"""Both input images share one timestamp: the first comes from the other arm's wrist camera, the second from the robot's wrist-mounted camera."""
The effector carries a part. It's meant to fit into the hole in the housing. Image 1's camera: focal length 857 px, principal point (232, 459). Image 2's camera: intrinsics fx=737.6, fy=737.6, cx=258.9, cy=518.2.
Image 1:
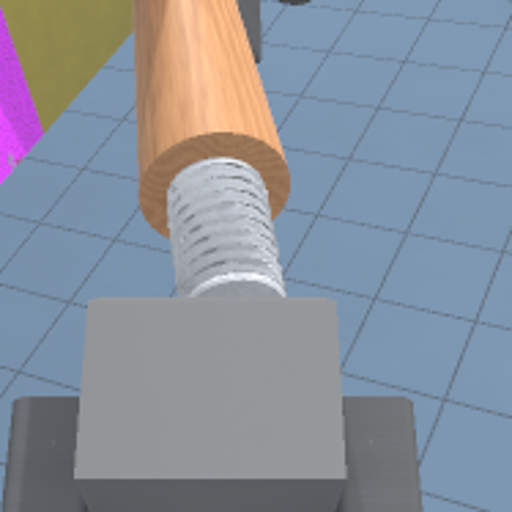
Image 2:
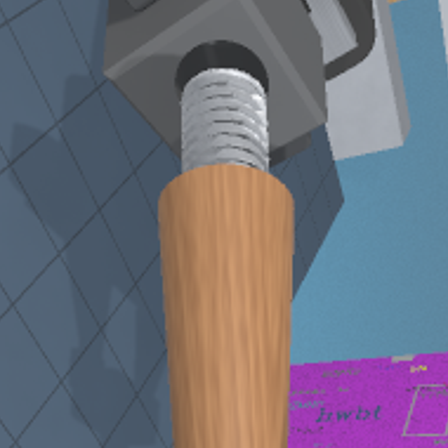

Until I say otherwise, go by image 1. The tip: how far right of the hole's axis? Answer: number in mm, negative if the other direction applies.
0

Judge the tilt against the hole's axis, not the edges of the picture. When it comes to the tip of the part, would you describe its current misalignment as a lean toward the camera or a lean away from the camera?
Toward

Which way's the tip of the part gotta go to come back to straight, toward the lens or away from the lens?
Away

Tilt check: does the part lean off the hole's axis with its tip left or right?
Right

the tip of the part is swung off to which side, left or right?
right

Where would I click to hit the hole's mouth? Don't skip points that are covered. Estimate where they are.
(233, 342)

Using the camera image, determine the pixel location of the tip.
(235, 313)

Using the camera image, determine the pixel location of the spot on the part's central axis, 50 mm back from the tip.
(195, 76)

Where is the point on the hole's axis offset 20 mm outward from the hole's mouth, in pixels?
(233, 227)

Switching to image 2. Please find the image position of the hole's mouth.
(221, 85)

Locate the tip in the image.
(224, 100)

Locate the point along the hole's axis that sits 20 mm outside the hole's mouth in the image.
(222, 166)

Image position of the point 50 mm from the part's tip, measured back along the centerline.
(228, 352)

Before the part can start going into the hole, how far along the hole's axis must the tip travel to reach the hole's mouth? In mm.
4 mm

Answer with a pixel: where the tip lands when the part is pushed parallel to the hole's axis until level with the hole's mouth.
(223, 83)

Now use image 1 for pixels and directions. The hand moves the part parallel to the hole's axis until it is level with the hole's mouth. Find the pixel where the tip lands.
(235, 340)

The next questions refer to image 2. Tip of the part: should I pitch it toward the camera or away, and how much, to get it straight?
Away, 9°

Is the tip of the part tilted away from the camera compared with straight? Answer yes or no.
no
